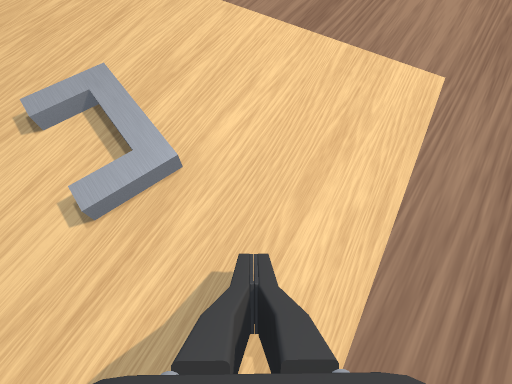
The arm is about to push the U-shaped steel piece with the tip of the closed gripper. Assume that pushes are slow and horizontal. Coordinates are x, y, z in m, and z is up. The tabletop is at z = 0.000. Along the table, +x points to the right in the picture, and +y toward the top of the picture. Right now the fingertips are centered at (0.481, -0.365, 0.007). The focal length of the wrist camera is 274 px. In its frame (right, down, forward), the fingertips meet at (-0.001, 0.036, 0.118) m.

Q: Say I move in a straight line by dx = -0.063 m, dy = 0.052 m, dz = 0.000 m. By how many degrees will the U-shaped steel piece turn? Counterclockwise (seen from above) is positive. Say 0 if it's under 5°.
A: 0
